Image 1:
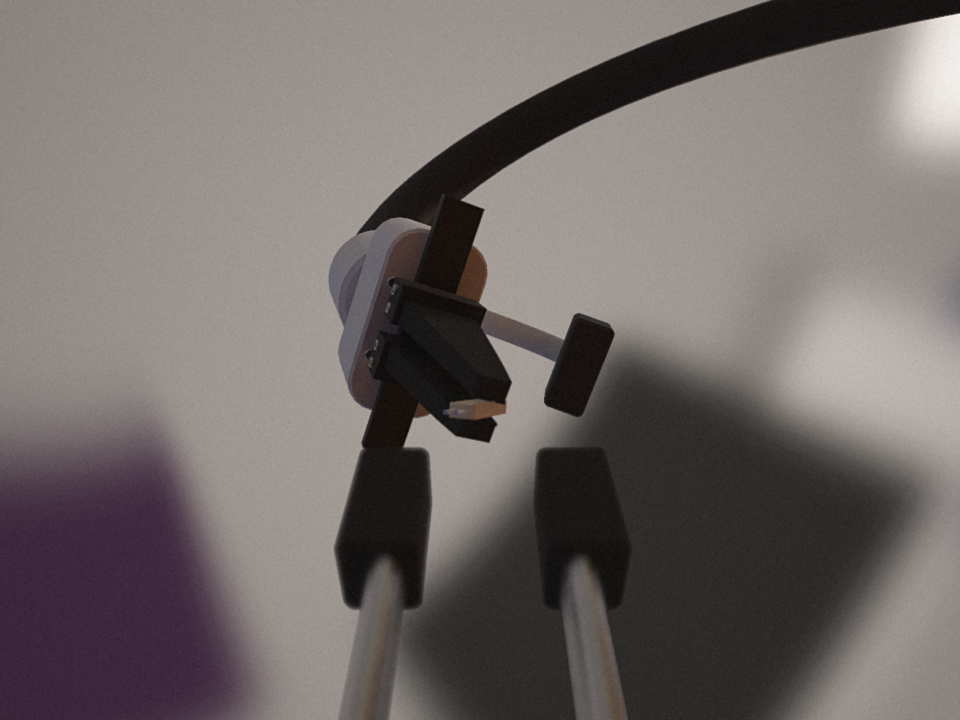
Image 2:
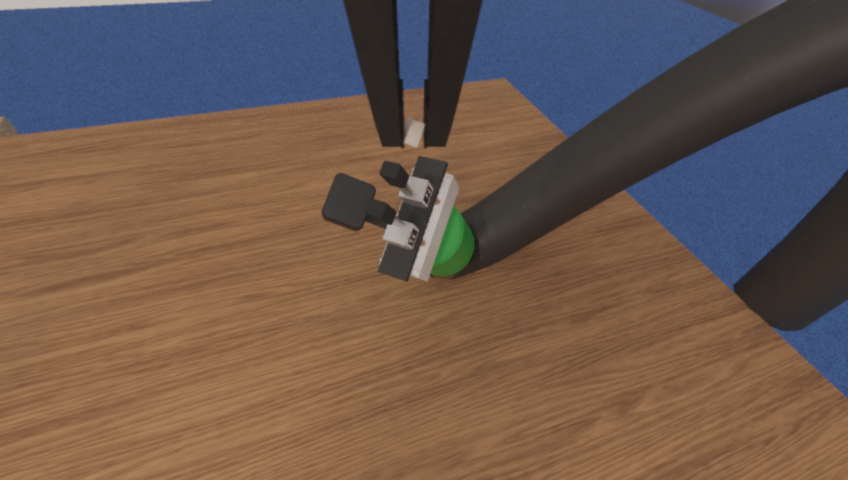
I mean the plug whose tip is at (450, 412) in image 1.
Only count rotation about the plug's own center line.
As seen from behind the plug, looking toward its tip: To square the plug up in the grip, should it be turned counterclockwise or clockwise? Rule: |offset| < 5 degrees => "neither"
Counterclockwise
